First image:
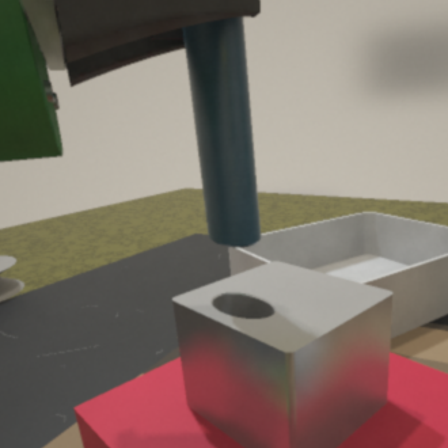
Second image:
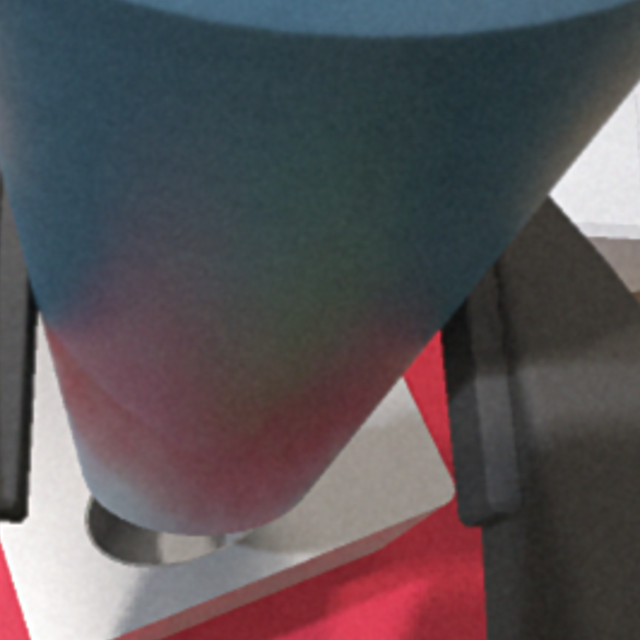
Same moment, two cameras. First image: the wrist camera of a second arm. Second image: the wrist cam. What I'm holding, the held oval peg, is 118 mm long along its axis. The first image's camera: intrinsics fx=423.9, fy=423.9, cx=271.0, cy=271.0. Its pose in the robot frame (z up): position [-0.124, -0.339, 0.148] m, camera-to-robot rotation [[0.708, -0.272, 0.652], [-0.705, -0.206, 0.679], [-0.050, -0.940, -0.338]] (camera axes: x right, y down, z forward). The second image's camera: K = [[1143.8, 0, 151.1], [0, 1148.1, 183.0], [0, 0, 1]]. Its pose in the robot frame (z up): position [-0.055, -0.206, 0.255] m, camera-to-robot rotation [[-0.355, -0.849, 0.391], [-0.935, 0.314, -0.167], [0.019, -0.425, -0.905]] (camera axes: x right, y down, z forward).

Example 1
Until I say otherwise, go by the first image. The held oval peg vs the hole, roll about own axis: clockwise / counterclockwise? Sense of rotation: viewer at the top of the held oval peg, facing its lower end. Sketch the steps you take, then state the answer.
Across its lower end, its midline runs from (214, 241) to (253, 234)
Matched to the hole, that would run from (217, 243) to (249, 233)
So it's rolled about 21° clockwise
Answer: clockwise
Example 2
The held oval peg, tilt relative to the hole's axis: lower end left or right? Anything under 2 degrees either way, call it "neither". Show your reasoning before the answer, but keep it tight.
Lower end at (234, 238)
50 mm back along its center line: (218, 85)
If it were straight, that would be at (221, 85)
The difference has a component of 3.1 px left
At about 3.17 px/mm, that's 3.1 / 3.17 = 1.0 mm
Its top leans asin(1.0 / 50) = 1° that way, so its lower end points right
Answer: neither
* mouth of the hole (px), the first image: (242, 304)
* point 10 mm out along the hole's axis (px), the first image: (240, 280)
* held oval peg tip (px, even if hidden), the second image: (198, 466)
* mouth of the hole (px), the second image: (185, 495)
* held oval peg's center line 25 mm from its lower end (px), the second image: (208, 423)
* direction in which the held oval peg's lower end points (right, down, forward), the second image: [-0.01, 0.41, 0.91]
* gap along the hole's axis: 26.4 mm
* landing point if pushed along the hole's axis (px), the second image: (188, 503)
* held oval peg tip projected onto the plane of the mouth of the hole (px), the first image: (239, 305)
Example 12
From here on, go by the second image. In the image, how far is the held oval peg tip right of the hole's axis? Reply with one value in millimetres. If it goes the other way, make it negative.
0.4
